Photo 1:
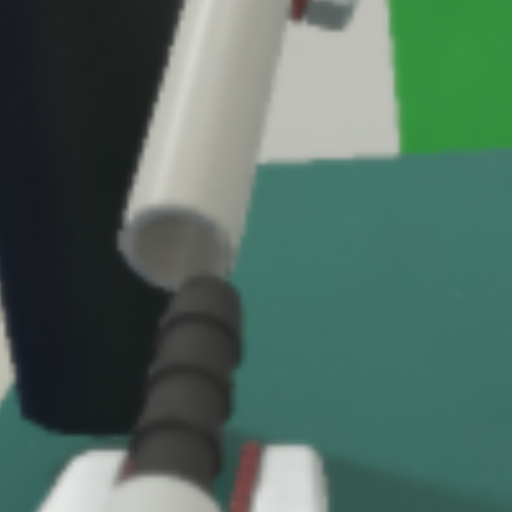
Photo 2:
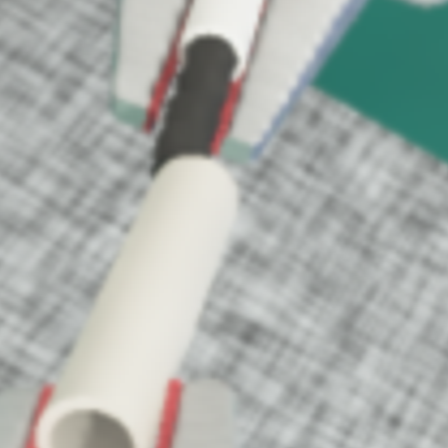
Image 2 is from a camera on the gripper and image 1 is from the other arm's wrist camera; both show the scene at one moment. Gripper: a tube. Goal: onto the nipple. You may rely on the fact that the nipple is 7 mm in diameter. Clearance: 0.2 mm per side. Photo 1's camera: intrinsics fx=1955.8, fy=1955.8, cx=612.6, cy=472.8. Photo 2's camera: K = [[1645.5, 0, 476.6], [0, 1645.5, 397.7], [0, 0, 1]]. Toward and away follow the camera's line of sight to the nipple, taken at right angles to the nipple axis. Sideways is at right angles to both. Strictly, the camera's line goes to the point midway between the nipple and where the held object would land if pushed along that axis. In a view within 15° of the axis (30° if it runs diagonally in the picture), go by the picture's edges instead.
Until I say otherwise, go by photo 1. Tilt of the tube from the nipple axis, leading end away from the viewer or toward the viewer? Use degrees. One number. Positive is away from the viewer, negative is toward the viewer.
9

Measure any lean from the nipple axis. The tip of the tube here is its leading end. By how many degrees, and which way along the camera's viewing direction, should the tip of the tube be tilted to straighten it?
9° toward the camera

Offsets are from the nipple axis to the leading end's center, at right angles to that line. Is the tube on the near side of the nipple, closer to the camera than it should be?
Yes

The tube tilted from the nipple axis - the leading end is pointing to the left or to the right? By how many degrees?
0 degrees

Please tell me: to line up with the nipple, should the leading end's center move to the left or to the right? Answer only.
right

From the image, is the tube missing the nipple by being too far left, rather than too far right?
Yes
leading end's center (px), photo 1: (178, 250)
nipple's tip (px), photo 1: (208, 302)
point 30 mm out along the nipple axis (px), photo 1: (244, 128)
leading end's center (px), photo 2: (195, 195)
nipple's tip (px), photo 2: (174, 177)
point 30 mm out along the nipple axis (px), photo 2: (125, 337)
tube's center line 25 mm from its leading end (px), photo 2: (152, 300)
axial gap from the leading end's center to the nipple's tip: 5.1 mm
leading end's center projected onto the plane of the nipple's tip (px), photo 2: (202, 170)
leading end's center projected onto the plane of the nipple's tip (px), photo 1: (170, 283)

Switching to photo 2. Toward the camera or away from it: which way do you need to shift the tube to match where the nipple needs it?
Away

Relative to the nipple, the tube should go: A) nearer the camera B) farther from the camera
B
